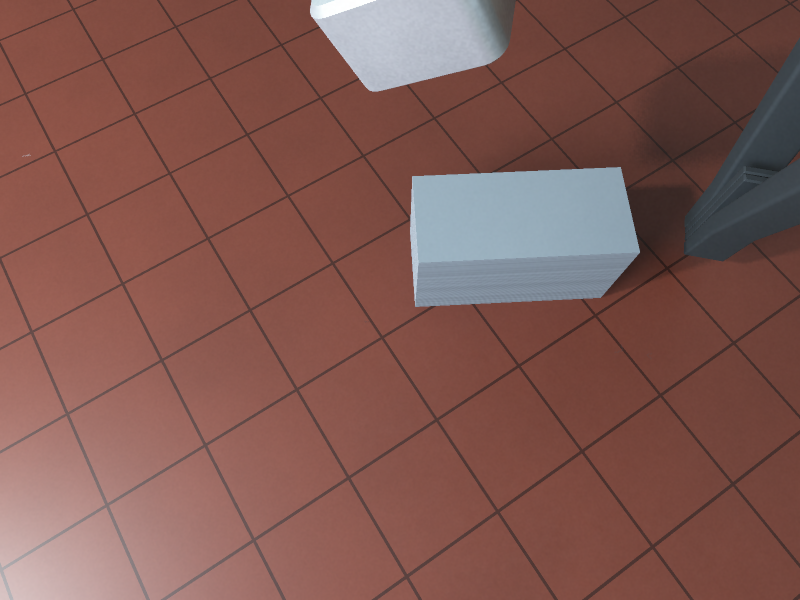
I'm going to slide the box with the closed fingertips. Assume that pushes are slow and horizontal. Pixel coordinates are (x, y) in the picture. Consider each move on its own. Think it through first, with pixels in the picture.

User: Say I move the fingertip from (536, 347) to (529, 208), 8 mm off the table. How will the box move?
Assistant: Center of mass: (512, 240)
Looking along the push, its line passes 8 mm right of the center of mass.
Pushing on the right turns it counterclockwise.
Answer: It slides, and turns counterclockwise by about 55° (seen from above).

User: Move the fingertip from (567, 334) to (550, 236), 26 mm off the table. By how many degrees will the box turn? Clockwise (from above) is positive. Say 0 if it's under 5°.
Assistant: Center of mass: (512, 240)
Looking along the push, its line passes 10 mm right of the center of mass.
Pushing on the right turns it counterclockwise.
Answer: -28

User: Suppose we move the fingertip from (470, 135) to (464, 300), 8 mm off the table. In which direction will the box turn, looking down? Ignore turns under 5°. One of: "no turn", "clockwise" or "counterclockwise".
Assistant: Center of mass: (512, 240)
Looking along the push, its line passes 14 mm right of the center of mass.
Pushing on the right turns it counterclockwise.
Answer: counterclockwise
